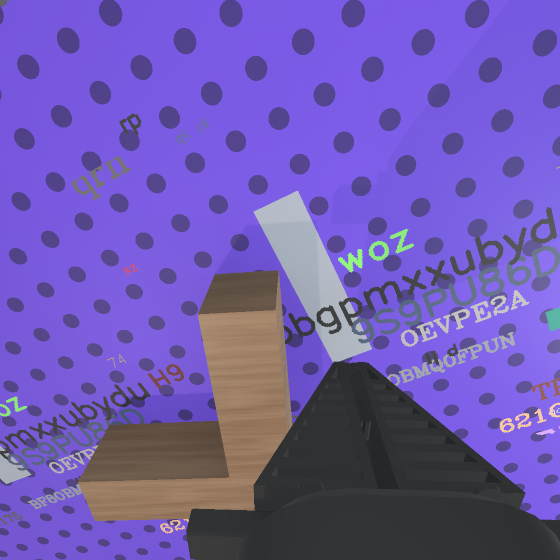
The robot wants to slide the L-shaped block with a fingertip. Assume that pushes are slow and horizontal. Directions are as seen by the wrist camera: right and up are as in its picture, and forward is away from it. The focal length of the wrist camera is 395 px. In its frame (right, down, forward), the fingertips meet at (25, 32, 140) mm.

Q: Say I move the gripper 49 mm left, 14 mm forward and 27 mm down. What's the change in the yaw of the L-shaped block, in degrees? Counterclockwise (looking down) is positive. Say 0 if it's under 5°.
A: 9
